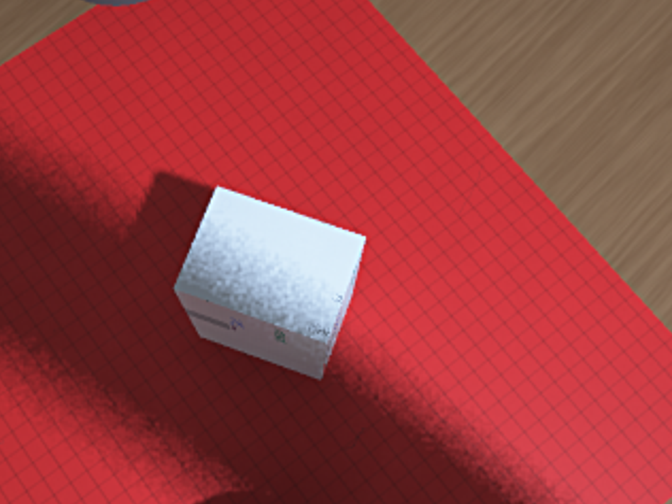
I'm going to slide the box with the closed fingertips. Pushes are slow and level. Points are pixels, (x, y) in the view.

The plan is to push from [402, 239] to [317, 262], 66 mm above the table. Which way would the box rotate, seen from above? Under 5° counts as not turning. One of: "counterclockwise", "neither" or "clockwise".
neither
